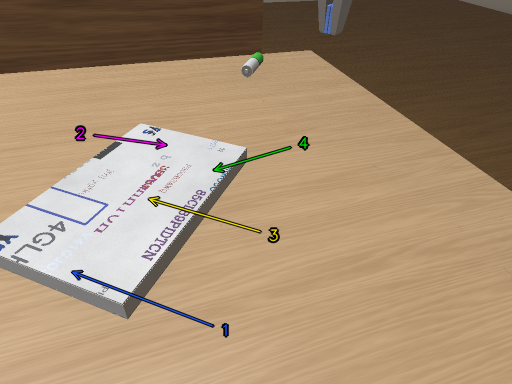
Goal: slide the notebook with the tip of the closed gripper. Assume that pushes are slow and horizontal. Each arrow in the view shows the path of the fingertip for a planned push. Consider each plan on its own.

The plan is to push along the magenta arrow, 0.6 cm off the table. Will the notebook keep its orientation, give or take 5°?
No.

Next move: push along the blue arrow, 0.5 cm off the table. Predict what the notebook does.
It slides, and turns clockwise by about 20° (seen from above).

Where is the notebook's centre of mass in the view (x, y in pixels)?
[135, 194]
